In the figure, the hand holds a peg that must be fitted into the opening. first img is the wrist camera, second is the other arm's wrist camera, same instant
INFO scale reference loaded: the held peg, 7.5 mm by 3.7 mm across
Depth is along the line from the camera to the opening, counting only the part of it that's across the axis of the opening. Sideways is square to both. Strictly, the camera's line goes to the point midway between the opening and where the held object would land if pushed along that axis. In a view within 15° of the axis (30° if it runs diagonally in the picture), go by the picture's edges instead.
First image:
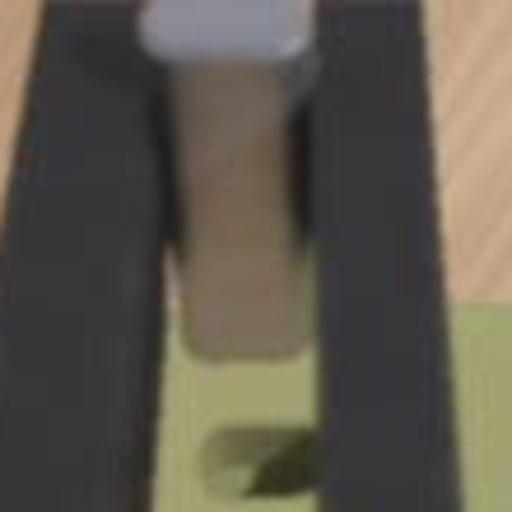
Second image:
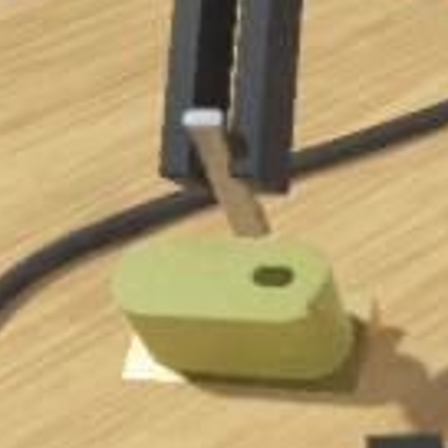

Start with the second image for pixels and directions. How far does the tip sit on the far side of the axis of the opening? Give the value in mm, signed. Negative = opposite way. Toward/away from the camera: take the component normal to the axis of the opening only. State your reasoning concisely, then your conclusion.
The second image: tip at (252, 230), opening at (273, 275)
The first image: tip at (248, 335), opening at (262, 458)
Let g be the gap along the axis, d the offset away from the second image's camera, and s the offset to the right in the second image
s ≈ -0.2 mm
In the second image it looks 9.4 mm out along the axis: 0.59 g + 0.81 d = 9.4
In the first image it looks 6.9 mm out along the axis: 0.34 g - 0.84 d - 0.43 s = 6.9
Solving: g = 17.4 mm, d = -1.1 mm
Answer: -1.1

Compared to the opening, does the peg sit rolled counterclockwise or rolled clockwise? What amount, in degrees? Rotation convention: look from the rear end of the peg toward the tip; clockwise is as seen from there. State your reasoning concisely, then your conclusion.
Across its tip, its midline runs from (233, 230) to (270, 231)
Matched to the opening, that would run from (233, 229) to (270, 231)
So it's rolled about 1° counterclockwise
Answer: Counterclockwise, 1 deg

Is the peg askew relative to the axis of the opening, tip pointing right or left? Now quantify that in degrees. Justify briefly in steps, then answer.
Tip at (252, 230)
30 mm back along its center line: (210, 135)
If it were straight, that would be at (210, 135)
The difference has a component of 0.0 px left
At about 5.72 px/mm, that's 0.0 / 5.72 = 0.0 mm
Its rear end leans asin(0.0 / 30) = 0° that way
Answer: 0 deg
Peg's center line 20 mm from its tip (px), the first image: (236, 176)
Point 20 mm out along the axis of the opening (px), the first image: (253, 334)
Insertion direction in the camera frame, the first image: [-0.11, 0.55, 0.83]
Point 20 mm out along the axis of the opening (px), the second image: (248, 219)
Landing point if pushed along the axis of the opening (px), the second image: (274, 279)
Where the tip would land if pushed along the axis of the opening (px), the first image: (255, 443)

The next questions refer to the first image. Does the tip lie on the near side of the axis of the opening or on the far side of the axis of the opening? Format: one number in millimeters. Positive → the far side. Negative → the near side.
+1.0

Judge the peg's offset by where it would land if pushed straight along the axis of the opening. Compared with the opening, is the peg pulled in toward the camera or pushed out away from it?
Pushed out
